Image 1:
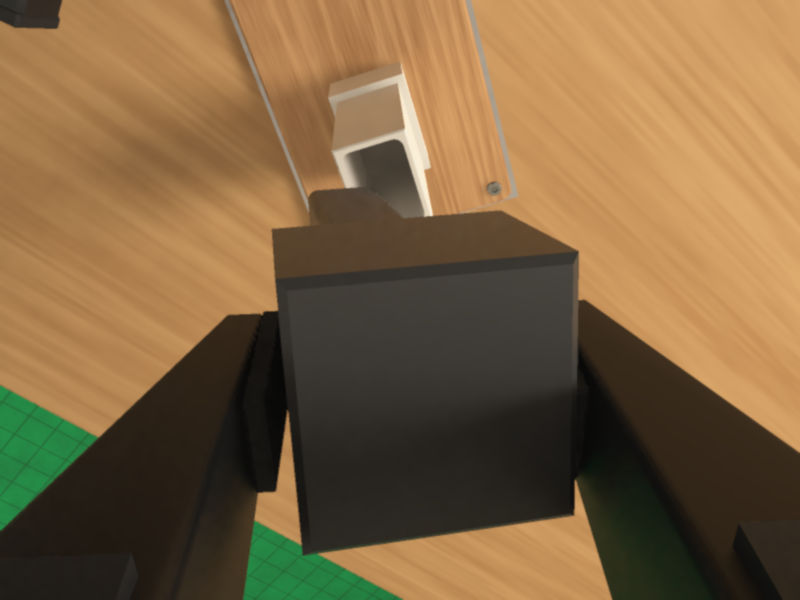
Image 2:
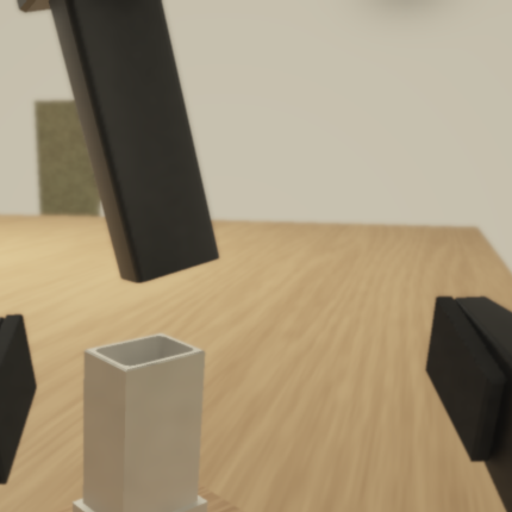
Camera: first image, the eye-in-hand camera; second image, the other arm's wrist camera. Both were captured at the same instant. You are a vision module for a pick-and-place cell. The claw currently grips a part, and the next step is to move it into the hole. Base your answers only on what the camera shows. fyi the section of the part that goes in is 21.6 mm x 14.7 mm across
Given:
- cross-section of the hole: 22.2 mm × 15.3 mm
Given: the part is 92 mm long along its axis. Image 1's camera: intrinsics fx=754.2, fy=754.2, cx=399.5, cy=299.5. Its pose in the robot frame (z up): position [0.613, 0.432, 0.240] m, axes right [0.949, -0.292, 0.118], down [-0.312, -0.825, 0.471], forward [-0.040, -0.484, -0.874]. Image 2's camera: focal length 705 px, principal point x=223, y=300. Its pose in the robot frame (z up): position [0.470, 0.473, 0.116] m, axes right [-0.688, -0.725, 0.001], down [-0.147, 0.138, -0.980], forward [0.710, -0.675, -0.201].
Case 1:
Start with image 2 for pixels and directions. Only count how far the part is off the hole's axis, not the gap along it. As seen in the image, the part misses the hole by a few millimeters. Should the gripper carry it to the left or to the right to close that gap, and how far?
To the left, 5.4 mm

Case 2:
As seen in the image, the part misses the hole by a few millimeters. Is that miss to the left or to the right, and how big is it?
To the right, 5.4 mm

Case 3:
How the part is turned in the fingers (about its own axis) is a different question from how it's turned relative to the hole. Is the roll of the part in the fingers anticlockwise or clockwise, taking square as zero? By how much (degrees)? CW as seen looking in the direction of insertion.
anticlockwise, 1 degree

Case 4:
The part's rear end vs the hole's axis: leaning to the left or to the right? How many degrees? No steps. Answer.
left, 15 degrees

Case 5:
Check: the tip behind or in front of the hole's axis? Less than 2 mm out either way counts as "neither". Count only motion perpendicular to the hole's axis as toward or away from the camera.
in front

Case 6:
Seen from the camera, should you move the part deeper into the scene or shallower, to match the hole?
Deeper

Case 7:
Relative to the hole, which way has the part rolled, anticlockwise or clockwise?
clockwise

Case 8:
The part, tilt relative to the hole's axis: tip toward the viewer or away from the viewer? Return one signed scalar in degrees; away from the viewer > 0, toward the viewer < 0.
-2

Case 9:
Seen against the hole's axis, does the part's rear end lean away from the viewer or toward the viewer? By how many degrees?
away, 2 degrees

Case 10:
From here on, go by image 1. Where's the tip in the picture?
x=345, y=238

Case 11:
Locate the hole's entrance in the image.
x=384, y=188

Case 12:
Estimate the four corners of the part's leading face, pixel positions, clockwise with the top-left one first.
x=307, y=190, x=375, y=185, x=381, y=283, x=315, y=289

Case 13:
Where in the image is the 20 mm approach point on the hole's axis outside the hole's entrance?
x=386, y=221

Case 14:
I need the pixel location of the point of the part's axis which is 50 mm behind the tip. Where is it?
x=379, y=300

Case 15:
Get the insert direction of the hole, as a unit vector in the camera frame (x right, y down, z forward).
[-0.04, -0.49, 0.87]

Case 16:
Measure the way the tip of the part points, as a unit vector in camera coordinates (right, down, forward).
[-0.17, -0.27, 0.95]

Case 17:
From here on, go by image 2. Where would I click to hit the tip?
x=170, y=268

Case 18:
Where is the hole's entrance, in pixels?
x=145, y=349

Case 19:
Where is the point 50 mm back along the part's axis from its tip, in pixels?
x=117, y=52

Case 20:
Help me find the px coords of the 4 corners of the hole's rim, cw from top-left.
x=92, y=349, x=160, y=334, x=197, y=350, x=127, y=367

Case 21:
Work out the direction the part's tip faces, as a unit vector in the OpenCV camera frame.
[0.21, 0.95, 0.24]

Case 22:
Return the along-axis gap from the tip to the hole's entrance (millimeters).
23.4 mm

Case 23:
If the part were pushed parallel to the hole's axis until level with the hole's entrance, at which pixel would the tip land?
x=166, y=360

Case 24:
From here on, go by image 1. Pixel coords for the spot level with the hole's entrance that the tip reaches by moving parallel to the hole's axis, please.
x=347, y=197

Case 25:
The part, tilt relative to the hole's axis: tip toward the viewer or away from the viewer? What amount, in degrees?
away, 14 degrees

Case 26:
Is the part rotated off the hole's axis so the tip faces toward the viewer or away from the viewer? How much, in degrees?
away, 14 degrees
